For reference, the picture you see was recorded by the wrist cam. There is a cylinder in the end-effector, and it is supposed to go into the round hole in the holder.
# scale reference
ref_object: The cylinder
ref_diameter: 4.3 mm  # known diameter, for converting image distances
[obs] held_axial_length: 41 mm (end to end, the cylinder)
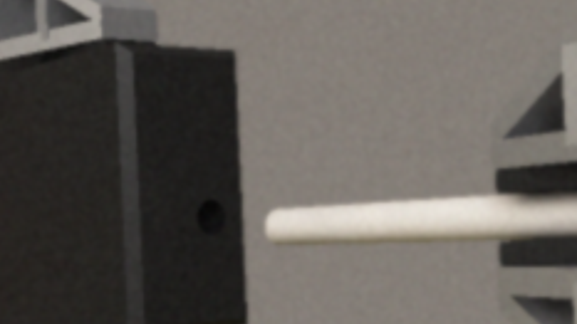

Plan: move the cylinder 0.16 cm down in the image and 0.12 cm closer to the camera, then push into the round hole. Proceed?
Not yet. That move goes the wrong way. Shift the cylinder 0.16 cm up in the image and 0.12 cm closer to the camera. Then push it straight in.
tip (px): (279, 227)
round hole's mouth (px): (211, 217)
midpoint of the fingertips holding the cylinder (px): (526, 216)
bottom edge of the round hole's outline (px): (212, 235)
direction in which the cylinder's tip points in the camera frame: [-0.52, 0.03, 0.86]
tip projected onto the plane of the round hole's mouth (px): (219, 229)
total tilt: 1°
